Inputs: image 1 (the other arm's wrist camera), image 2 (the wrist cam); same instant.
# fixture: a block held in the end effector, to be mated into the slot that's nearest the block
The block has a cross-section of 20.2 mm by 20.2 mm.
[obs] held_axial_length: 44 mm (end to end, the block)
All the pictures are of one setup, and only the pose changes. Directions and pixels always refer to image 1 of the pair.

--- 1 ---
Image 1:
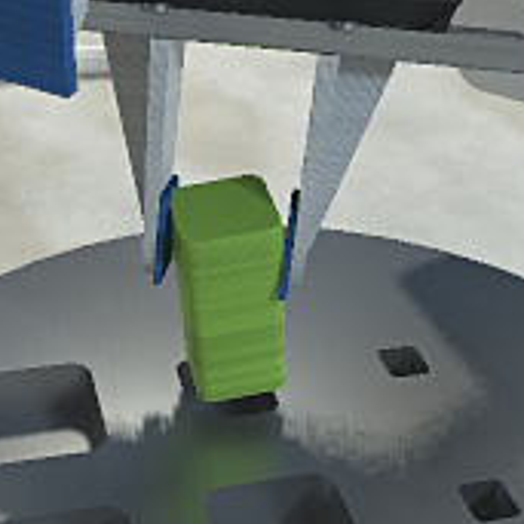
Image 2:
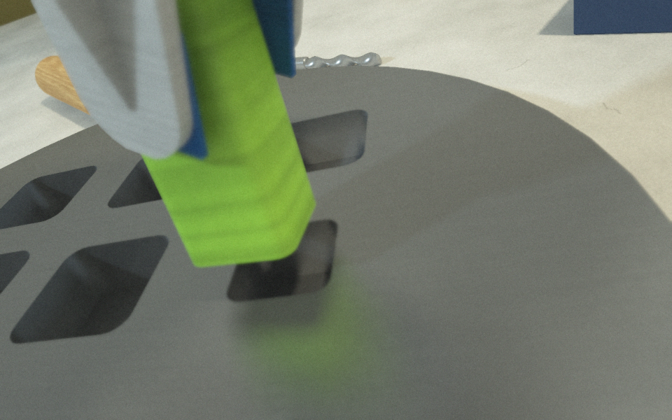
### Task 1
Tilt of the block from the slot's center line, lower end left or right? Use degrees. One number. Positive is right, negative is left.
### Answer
7

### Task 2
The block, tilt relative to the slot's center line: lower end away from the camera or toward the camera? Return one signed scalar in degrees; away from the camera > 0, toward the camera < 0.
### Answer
3

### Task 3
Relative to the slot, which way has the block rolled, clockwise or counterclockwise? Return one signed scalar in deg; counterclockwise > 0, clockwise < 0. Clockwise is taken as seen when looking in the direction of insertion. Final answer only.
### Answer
-4

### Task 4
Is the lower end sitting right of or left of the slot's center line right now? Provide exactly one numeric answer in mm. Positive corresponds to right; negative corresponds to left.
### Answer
1.6
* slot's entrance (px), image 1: [226, 385]
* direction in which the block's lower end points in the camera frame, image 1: [0.10, 0.74, 0.66]

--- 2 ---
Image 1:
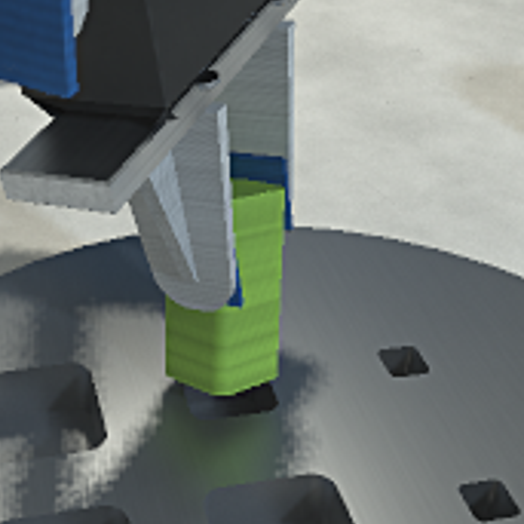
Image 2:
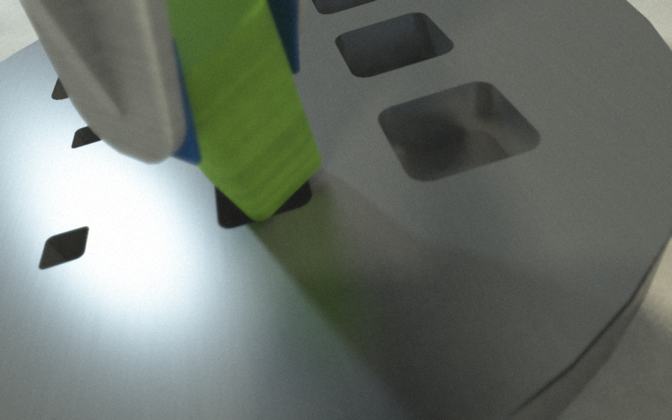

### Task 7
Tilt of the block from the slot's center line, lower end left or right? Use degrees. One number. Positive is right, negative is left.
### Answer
4

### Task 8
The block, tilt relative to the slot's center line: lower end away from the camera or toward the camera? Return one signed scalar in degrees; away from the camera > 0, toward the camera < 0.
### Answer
-20

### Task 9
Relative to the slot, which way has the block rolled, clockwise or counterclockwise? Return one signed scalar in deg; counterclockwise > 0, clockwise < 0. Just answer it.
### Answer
29

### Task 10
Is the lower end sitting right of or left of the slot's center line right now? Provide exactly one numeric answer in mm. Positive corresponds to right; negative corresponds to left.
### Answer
-1.6
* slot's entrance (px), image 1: [226, 385]
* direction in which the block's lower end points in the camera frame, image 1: [0.00, 0.94, 0.34]

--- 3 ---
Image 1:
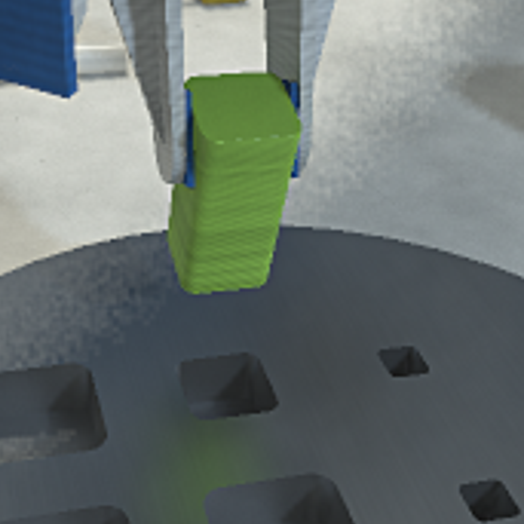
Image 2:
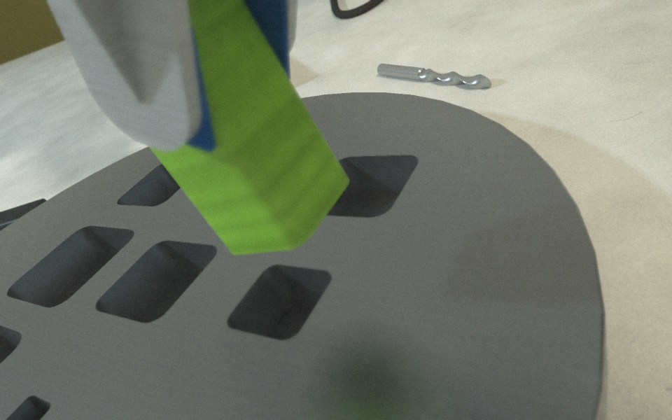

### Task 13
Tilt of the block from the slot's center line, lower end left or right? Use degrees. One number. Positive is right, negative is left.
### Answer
-4

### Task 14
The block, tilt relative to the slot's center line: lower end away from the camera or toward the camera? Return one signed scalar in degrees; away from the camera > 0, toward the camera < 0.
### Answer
11

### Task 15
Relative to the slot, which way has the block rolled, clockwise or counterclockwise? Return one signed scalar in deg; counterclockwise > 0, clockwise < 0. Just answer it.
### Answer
0

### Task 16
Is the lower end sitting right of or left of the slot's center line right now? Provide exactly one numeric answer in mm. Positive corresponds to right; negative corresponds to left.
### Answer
-4.9
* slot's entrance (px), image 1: [226, 385]
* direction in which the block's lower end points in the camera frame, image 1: [-0.08, 0.62, 0.78]
